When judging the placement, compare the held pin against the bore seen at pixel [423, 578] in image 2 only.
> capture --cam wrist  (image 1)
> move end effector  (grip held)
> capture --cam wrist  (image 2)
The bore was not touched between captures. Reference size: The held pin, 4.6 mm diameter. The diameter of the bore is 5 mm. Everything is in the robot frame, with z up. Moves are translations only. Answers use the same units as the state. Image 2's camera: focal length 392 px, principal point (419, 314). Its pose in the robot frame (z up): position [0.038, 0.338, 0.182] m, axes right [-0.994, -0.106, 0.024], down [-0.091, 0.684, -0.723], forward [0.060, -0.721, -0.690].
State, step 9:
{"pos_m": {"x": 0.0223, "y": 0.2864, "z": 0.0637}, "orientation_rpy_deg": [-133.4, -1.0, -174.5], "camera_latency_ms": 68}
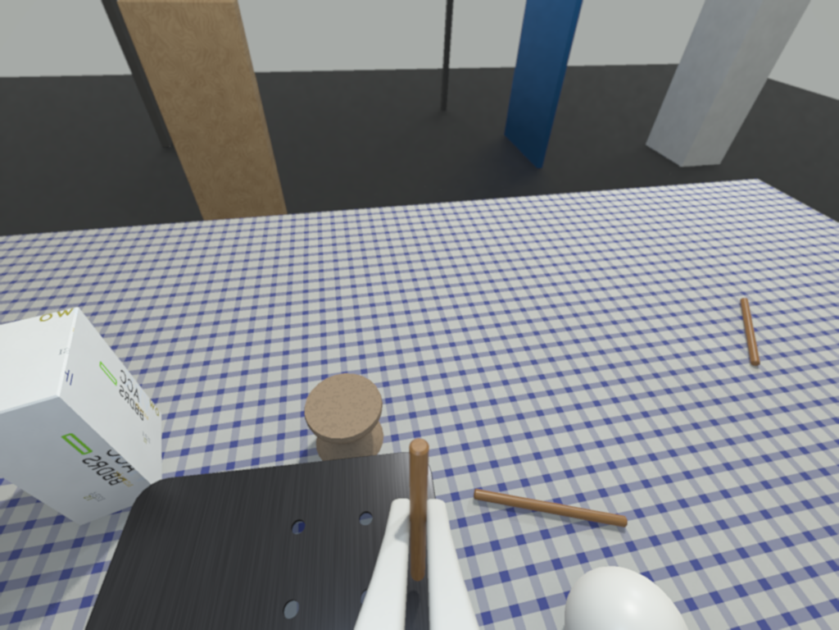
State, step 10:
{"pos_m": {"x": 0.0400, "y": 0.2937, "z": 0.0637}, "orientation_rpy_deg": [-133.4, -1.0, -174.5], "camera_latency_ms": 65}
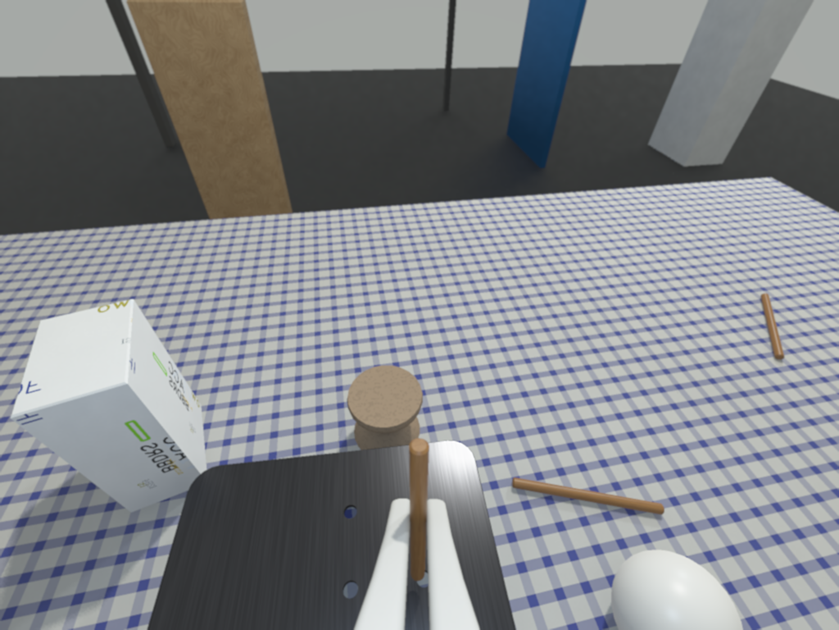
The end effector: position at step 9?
{"x": 0.0223, "y": 0.2864, "z": 0.0637}

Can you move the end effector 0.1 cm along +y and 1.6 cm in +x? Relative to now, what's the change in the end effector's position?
{"x": 0.0160, "y": 0.0010, "z": 0.0000}
